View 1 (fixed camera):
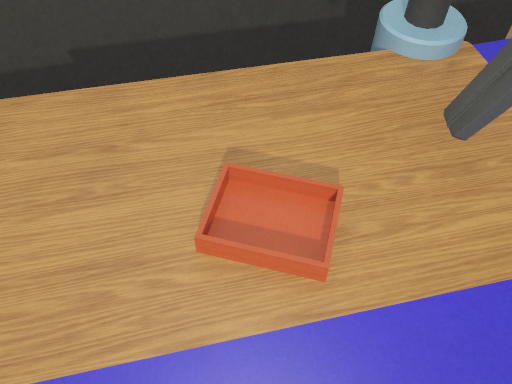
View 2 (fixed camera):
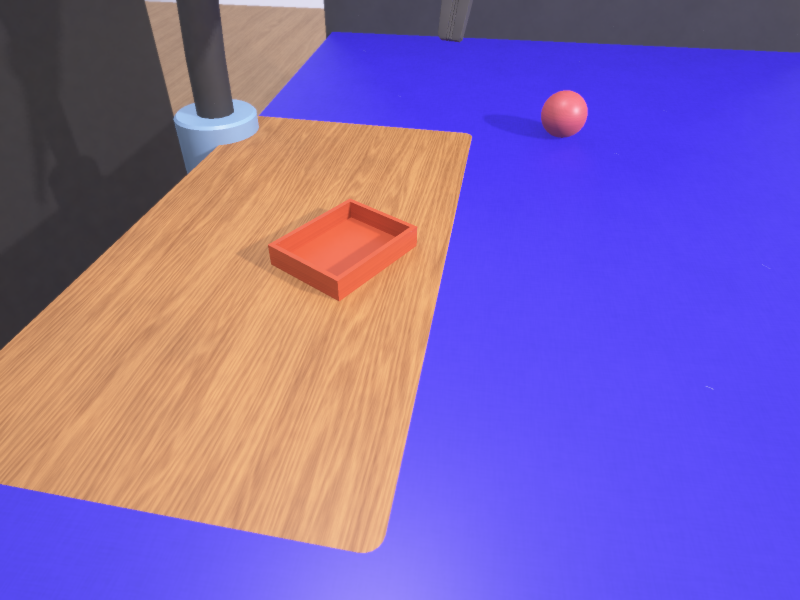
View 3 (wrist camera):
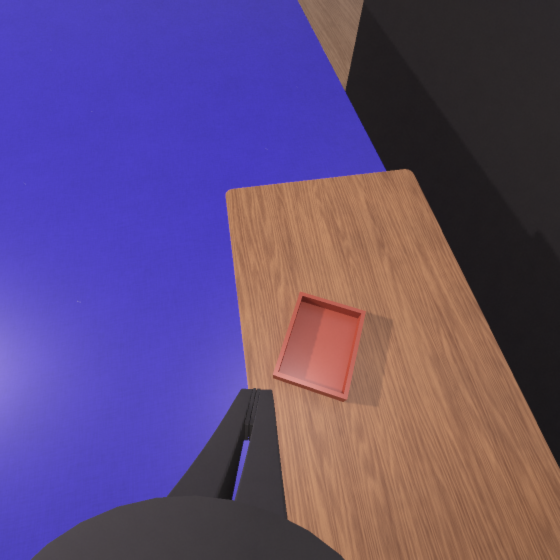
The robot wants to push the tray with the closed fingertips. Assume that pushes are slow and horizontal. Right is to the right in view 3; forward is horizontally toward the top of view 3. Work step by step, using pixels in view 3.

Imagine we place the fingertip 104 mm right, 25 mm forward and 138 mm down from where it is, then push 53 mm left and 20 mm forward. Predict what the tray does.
Center of mass: [320, 344]
Path: [373, 386] to [317, 365]
Looking along the push, its line passes 23 mm left of the center of mass.
Pushing on the left turns it clockwise.
Answer: It slides, and turns clockwise by about 30° (seen from above).
